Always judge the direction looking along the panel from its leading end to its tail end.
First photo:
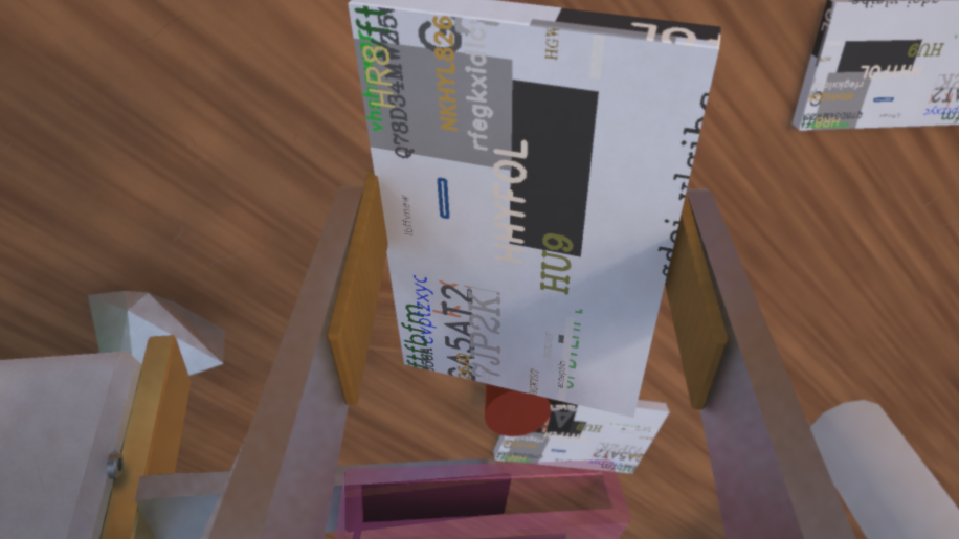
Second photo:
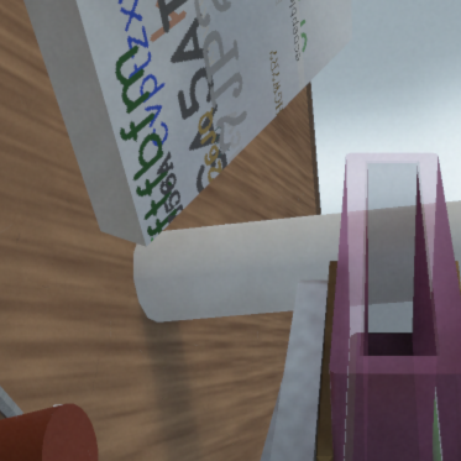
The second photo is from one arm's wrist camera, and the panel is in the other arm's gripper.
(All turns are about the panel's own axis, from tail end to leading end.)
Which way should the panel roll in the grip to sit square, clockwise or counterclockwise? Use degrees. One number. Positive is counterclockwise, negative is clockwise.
-14.9

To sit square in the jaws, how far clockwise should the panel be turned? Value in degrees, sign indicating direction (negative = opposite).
+14.9

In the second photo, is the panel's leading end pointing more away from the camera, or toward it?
away
